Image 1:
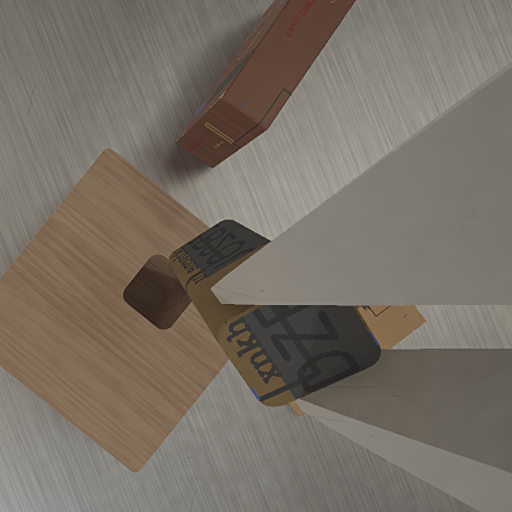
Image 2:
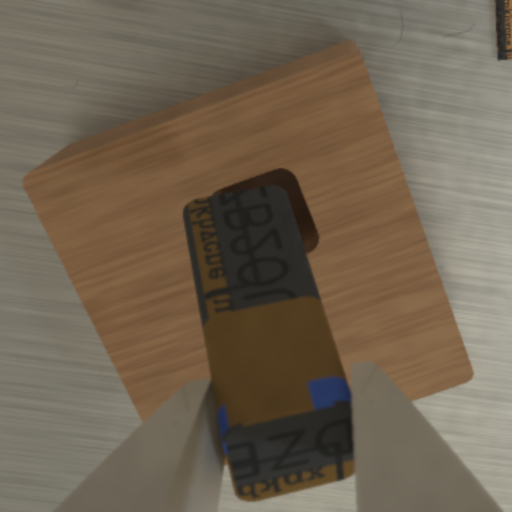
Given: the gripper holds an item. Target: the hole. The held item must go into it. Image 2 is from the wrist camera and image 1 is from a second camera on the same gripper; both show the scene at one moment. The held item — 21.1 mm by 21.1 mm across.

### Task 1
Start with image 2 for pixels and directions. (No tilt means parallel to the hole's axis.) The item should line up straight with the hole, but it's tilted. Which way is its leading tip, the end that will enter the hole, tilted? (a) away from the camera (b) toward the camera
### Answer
b

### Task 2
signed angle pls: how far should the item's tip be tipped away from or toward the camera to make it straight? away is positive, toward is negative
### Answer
+19°

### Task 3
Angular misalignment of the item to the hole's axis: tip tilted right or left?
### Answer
Left

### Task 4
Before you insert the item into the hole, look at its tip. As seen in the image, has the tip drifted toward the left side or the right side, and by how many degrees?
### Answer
The left side, 19 degrees

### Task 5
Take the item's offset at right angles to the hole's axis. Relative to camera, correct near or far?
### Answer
Far

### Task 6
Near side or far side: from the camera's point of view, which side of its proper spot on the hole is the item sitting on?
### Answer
Near side

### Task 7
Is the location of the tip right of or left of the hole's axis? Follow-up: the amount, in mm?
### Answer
4.6 mm left

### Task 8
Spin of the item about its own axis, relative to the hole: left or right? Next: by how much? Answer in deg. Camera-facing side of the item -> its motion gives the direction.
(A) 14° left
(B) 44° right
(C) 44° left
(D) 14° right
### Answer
D

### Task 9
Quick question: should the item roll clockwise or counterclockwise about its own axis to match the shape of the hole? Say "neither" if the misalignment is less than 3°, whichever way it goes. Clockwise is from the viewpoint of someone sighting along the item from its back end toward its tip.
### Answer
Counterclockwise
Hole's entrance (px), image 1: (160, 292)
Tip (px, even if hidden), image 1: (215, 264)
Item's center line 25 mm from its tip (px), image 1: (241, 290)
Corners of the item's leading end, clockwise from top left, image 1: (165, 257), (230, 216), (266, 271), (201, 308)
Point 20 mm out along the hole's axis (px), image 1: (185, 287)
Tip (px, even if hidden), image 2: (240, 231)
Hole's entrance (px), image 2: (264, 221)
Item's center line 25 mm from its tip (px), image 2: (260, 315)
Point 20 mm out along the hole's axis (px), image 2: (258, 247)
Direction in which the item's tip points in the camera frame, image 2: [-0.27, -0.65, 0.71]
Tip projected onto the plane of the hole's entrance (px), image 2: (251, 194)
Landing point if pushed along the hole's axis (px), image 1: (172, 276)

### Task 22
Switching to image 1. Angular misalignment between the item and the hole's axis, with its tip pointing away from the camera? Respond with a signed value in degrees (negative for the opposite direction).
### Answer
18

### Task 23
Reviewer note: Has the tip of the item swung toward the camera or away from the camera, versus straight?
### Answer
The tip has swung 18° away from the camera.
